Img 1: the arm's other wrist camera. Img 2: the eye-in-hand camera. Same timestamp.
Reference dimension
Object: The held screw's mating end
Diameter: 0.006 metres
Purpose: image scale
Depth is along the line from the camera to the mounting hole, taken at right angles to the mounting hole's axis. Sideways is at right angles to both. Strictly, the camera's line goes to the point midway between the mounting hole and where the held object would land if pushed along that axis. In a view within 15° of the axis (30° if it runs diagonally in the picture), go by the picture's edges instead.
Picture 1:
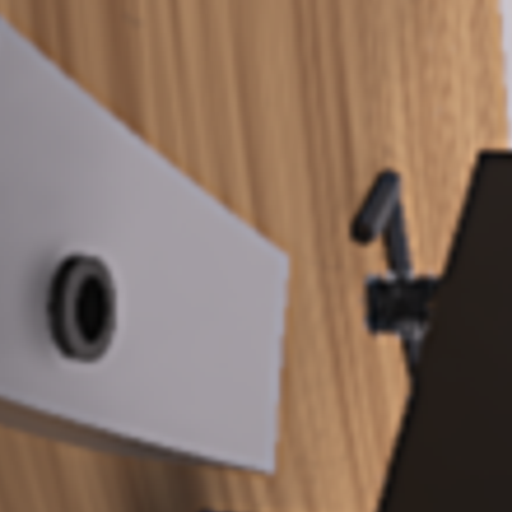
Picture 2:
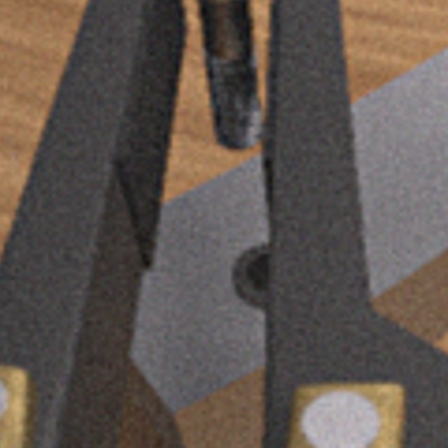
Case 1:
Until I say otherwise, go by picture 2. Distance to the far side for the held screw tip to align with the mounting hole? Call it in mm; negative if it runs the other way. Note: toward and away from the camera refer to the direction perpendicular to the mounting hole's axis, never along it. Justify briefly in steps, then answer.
Picture 2: leading end at (238, 134), mounting hole at (270, 272)
Picture 1: leading end at (369, 304), mounting hole at (91, 309)
Let g be the gap along the axis, d the offset away from picture 2's camera, and s the offset to the right in picture 2
s ≈ -1.9 mm
In picture 2 it looks 17.0 mm out along the axis: 0.55 g + 0.83 d + 0.01 s = 17.0
In picture 1 it looks 24.7 mm out along the axis: 0.87 g + 0.31 d + 0.38 s = 24.7
Solving: g = 28.7 mm, d = 1.5 mm
Final answer: -1.5
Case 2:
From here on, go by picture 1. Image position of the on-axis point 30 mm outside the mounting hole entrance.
(385, 330)
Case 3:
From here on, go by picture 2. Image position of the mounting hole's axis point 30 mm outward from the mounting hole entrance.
(255, 135)
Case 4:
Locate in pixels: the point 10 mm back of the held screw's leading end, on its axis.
(231, 73)
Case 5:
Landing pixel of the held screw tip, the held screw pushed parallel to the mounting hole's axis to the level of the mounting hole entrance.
(255, 265)
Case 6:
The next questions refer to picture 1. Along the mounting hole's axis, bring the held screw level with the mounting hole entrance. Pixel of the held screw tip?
(90, 285)
